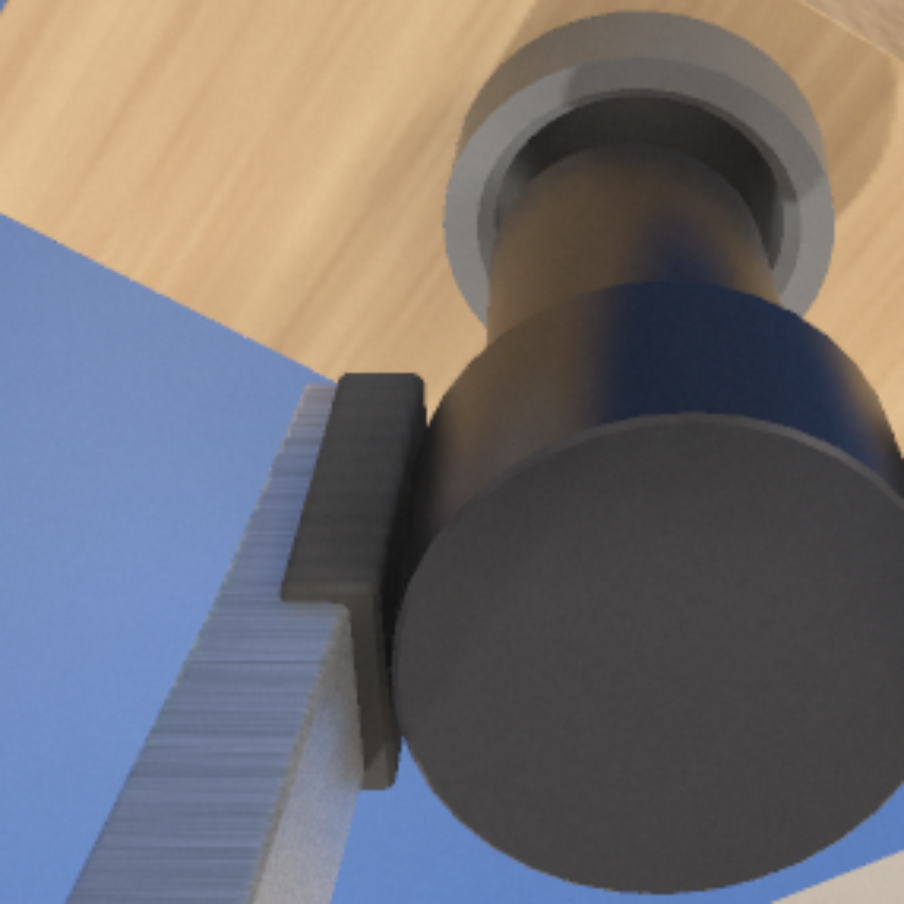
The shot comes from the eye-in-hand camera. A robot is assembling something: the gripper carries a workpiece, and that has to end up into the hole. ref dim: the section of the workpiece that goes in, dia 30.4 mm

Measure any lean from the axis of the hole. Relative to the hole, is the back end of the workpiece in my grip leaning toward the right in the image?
Yes
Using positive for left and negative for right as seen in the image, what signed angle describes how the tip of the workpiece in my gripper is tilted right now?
4°
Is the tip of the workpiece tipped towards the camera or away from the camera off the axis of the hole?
Away
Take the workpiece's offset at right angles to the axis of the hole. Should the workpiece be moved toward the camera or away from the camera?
away from the camera
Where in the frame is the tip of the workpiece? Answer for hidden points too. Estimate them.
[626, 264]
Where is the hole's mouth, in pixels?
[639, 233]
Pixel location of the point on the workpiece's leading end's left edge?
[508, 262]
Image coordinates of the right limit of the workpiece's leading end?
[743, 265]
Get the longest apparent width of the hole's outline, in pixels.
291
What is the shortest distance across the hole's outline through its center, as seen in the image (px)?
248
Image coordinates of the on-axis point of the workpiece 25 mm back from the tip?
[640, 367]
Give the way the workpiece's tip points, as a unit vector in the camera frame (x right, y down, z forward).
[-0.09, -0.32, 0.94]
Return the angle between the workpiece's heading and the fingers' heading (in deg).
9
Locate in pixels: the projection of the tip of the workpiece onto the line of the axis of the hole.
[637, 281]
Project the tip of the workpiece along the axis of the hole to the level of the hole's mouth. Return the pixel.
[628, 216]
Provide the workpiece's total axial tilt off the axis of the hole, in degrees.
9
